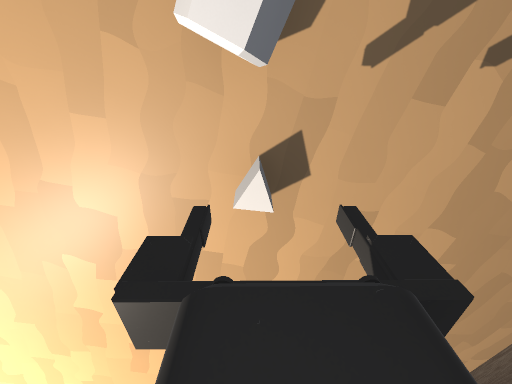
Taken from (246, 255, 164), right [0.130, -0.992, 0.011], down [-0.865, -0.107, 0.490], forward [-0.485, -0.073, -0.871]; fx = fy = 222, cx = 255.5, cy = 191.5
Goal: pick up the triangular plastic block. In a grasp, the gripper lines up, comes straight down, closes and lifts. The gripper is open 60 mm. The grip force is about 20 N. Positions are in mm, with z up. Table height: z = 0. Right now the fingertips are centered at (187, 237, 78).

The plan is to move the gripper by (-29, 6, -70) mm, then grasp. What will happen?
It's held firmly, and lifts cleanly.

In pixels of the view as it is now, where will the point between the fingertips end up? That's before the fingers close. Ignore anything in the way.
(254, 192)

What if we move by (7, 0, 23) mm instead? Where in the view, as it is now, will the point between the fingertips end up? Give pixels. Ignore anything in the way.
(283, 233)

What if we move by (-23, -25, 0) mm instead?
(313, 252)
